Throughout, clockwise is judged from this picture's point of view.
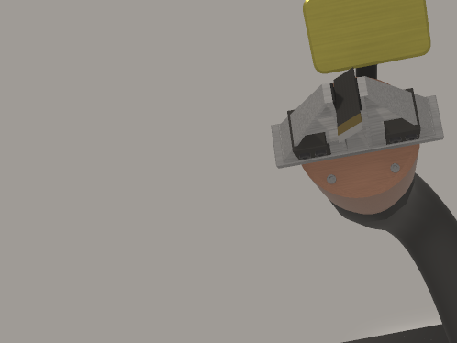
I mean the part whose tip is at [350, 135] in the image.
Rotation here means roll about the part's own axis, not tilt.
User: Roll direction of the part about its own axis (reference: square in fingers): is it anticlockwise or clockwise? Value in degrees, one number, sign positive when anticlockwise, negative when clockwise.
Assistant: +25
